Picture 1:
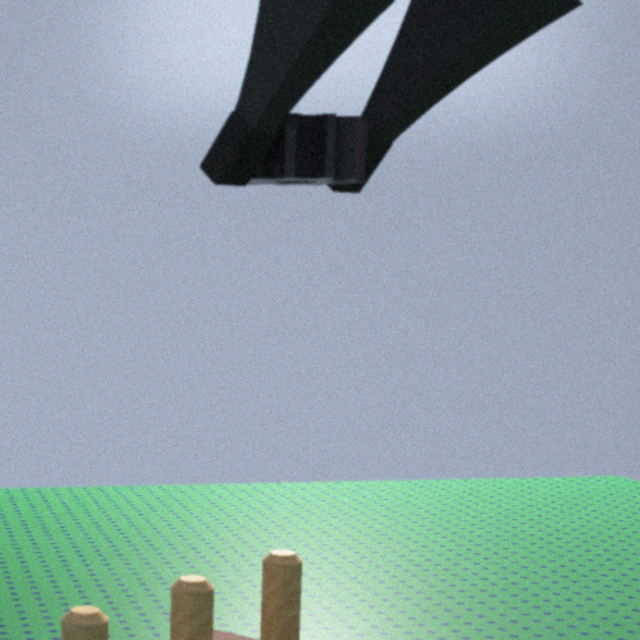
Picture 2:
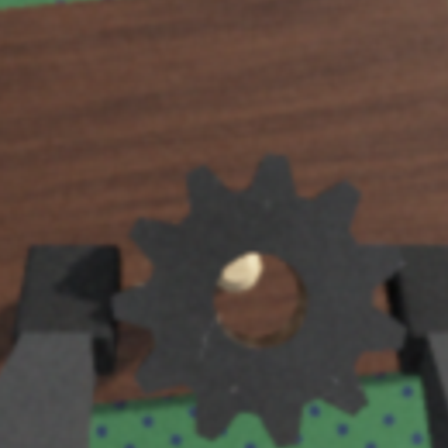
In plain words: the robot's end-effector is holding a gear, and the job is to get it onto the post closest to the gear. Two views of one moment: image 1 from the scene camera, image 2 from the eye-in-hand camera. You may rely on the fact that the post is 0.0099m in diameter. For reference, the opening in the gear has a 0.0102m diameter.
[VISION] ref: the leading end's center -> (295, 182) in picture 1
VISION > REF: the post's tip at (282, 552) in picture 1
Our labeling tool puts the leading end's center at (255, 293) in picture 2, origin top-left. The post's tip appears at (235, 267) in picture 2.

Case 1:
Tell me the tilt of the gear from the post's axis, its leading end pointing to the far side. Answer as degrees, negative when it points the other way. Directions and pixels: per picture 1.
0

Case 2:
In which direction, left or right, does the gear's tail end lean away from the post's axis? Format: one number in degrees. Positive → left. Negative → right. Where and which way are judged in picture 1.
0
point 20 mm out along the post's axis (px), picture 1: (285, 472)
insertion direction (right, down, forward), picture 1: [-0.01, 0.99, 0.17]
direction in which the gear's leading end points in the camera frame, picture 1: [-0.01, 0.99, 0.17]
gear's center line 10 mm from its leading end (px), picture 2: (259, 299)
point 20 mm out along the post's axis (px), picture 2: (238, 271)
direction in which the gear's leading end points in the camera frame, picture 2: [0.00, -0.01, 1.00]
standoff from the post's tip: 89.6 mm
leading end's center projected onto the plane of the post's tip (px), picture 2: (235, 267)
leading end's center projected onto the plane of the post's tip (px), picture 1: (283, 552)
